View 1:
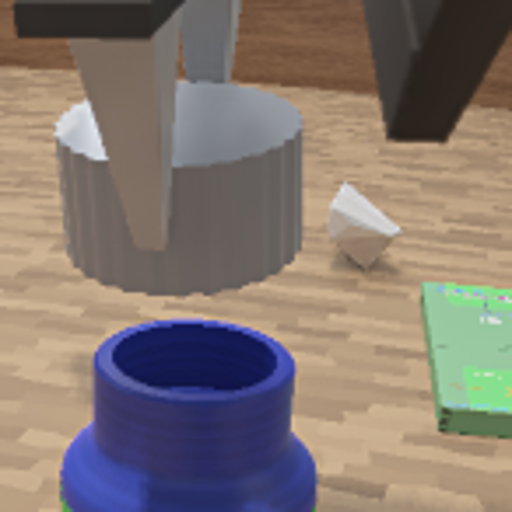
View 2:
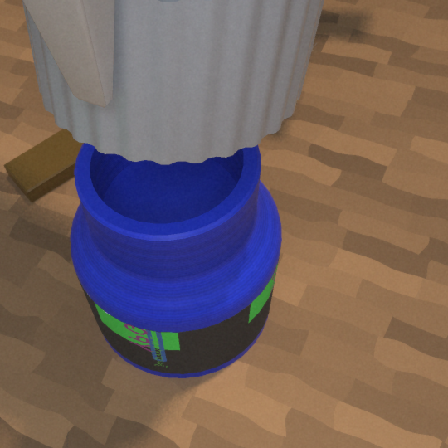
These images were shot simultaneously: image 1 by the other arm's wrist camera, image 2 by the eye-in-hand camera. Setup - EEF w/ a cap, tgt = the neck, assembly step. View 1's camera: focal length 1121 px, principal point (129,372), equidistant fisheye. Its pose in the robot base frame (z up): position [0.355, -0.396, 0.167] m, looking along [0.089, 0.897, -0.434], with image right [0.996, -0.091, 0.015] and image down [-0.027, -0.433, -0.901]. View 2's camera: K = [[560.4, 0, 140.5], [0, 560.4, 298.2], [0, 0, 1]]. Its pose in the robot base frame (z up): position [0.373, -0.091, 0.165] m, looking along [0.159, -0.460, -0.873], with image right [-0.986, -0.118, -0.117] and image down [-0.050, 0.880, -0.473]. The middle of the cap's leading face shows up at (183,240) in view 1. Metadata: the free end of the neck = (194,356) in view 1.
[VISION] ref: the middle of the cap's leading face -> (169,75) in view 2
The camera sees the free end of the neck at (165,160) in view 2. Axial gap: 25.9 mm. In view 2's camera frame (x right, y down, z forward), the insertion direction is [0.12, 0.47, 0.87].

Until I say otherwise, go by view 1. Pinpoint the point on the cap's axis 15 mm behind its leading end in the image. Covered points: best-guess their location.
(181,174)
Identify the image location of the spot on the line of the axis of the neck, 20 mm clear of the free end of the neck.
(198,270)
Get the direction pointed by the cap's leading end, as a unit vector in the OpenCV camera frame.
[0.06, 0.84, 0.54]
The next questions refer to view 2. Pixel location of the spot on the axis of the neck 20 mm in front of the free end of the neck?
(157,92)
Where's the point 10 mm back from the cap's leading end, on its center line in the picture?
(170,24)
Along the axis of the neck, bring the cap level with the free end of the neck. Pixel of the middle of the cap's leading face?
(177,168)
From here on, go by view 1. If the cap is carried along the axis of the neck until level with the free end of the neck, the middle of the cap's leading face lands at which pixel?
(179,352)
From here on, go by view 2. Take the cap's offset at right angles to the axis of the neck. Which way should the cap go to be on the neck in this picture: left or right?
left
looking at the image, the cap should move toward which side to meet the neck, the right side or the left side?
the left side
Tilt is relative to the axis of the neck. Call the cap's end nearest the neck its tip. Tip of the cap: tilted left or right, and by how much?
Left by 6.0°
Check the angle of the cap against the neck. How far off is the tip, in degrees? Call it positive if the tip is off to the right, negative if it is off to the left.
-6.0°
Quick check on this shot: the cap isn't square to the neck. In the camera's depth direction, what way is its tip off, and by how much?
Toward the camera, 5.9°
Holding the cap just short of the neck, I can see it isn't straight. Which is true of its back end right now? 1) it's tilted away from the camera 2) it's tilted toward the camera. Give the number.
1
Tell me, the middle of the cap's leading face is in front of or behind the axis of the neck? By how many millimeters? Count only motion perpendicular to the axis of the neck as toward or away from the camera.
3 mm in front
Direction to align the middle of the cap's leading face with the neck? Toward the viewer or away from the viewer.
away
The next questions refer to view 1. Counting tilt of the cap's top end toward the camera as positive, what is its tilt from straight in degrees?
7.5°
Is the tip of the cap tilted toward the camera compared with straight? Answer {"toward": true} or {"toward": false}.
{"toward": false}
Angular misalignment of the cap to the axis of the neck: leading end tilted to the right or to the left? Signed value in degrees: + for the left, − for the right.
-3.8
